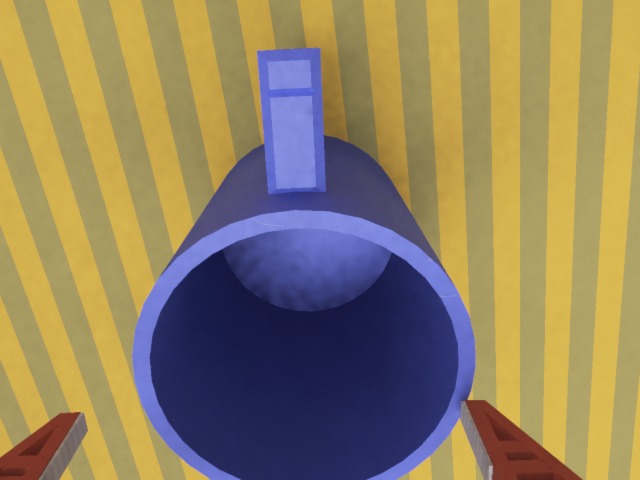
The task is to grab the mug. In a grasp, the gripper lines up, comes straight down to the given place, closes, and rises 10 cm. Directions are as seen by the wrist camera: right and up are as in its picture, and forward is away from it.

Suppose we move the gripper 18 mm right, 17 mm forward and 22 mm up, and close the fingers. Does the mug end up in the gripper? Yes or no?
No

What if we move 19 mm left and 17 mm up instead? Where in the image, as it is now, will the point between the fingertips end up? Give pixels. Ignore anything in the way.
(181, 335)

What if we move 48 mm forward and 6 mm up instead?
(288, 341)

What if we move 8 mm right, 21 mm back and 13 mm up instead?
(312, 380)
